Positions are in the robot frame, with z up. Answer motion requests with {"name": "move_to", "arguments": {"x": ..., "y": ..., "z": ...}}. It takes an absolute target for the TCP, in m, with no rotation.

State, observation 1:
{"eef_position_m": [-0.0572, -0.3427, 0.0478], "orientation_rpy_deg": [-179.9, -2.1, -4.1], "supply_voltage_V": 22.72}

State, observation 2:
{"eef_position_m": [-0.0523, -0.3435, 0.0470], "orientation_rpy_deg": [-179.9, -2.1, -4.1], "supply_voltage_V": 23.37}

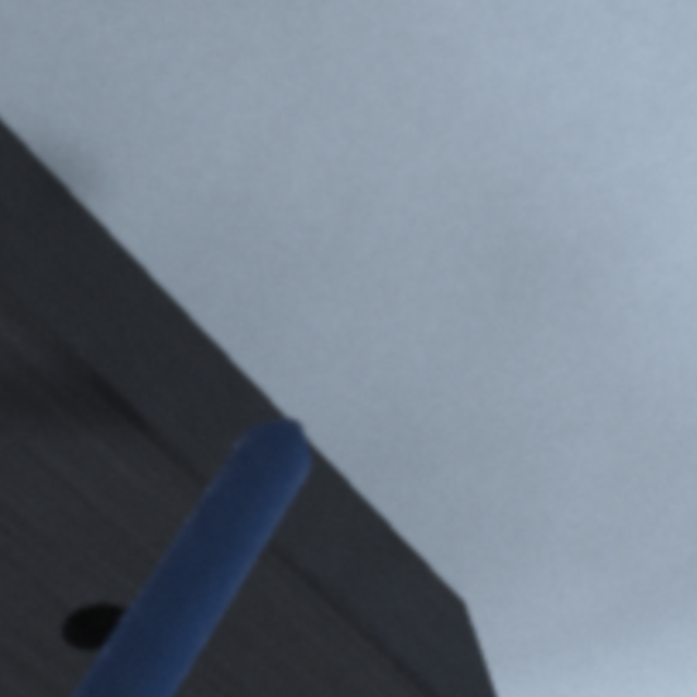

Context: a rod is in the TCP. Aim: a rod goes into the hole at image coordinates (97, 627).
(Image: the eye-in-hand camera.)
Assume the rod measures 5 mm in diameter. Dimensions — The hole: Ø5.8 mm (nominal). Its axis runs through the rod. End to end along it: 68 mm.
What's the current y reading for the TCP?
-0.3435 m
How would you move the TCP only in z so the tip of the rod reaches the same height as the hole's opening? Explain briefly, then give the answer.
Now at [-0.0523, -0.3435, 0.0470]
Move by [0.0000, 0.0000, -0.0019]
x: -0.0523 + 0.0000 = -0.0523
y: -0.3435 + 0.0000 = -0.3435
z: 0.0470 - 0.0019 = 0.0451
Answer: {"name": "move_to", "arguments": {"x": -0.0523, "y": -0.3435, "z": 0.0451}}
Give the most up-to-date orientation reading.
[-179.9, -2.1, -4.1]
